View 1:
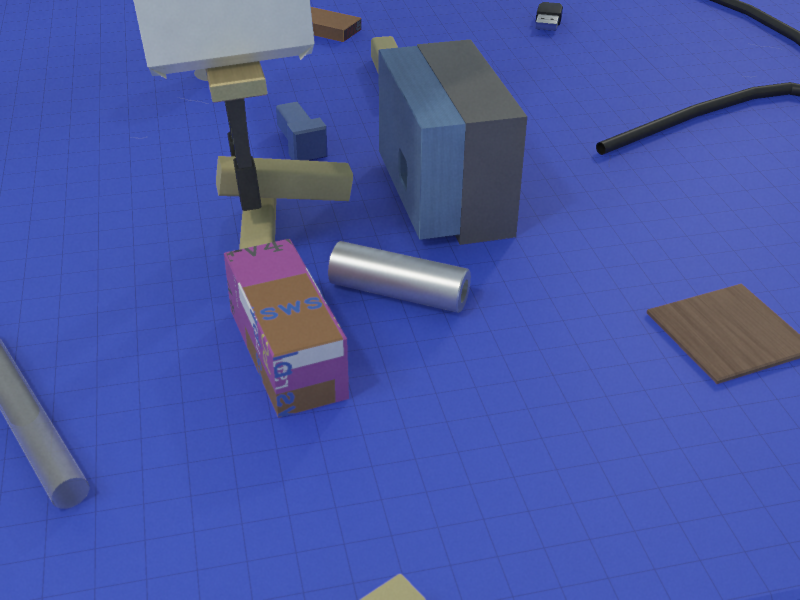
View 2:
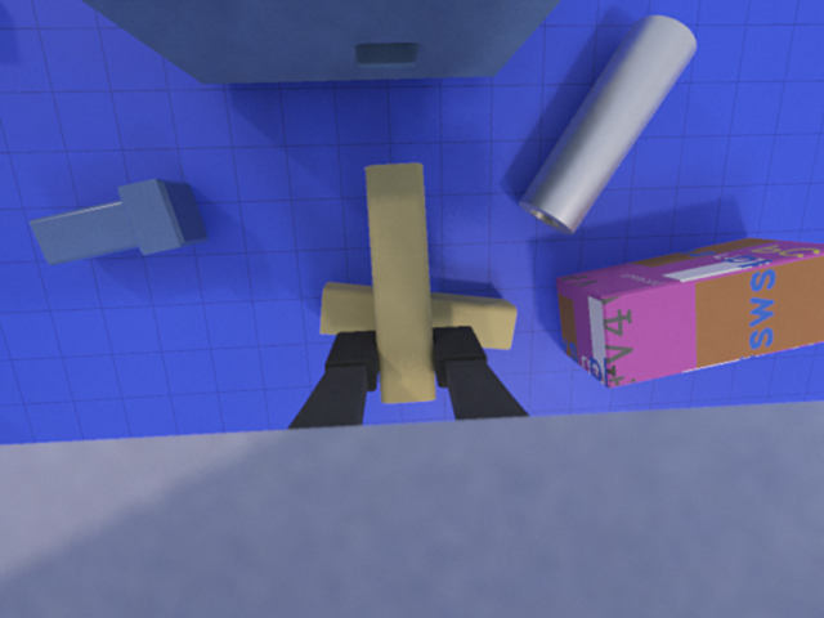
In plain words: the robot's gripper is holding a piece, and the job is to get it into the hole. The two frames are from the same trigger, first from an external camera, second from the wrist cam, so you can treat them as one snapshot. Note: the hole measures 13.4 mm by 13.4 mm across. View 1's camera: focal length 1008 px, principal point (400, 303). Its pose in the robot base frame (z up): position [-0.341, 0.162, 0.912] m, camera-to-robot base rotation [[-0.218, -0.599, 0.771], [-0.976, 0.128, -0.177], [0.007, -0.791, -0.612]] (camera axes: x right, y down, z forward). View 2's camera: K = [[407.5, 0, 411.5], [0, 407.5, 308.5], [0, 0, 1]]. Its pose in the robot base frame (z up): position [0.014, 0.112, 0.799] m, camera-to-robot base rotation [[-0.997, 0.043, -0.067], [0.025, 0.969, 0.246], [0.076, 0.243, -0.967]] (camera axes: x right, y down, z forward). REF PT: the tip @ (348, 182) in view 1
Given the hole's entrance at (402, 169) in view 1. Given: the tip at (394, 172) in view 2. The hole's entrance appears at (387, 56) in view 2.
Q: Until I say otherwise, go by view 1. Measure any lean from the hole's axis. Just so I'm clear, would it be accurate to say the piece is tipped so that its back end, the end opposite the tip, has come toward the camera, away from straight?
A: Yes
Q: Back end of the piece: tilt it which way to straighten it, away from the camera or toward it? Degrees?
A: Away from the camera, 5.8°
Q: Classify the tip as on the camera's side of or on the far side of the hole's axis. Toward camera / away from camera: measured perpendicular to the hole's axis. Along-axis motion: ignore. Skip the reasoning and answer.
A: far side
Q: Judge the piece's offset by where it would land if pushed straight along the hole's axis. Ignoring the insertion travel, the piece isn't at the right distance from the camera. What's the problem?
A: It's too far from the camera.
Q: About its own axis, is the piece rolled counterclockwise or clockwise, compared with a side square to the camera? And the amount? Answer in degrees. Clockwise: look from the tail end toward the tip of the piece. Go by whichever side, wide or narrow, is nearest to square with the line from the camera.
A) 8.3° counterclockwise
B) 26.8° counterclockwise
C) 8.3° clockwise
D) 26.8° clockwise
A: D
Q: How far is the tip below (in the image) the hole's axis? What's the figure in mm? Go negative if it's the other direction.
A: 2.4
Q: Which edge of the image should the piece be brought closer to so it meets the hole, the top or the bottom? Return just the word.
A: top
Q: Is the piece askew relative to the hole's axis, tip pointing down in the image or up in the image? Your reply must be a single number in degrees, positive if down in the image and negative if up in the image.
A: 9.1
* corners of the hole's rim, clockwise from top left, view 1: (399, 147), (406, 163), (406, 191), (398, 175)
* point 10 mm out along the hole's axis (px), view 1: (379, 172)
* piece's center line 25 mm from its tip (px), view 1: (287, 179)
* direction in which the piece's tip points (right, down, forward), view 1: [0.95, 0.01, 0.31]
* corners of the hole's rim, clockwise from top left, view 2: (353, 45), (422, 43), (416, 66), (357, 67)
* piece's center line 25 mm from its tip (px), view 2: (401, 280)
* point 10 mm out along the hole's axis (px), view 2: (390, 107)
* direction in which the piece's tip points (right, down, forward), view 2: [-0.06, -1.00, -0.06]
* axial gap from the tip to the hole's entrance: 23.1 mm
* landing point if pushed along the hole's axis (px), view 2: (388, 60)
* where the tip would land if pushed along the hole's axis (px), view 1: (402, 175)
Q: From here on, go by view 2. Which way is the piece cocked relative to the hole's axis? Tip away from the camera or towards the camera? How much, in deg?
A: 10.8° away
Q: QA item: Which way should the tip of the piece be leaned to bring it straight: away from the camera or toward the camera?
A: The tip should be leaned 10.8° toward the camera.
